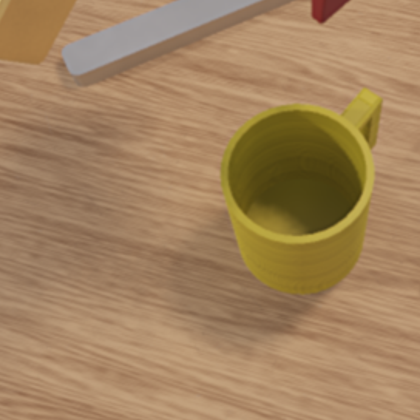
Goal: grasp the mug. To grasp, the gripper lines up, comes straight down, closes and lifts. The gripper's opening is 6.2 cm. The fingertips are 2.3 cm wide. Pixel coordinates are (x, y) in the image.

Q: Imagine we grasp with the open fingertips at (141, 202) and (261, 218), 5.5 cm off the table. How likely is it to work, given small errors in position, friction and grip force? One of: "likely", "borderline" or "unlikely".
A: borderline
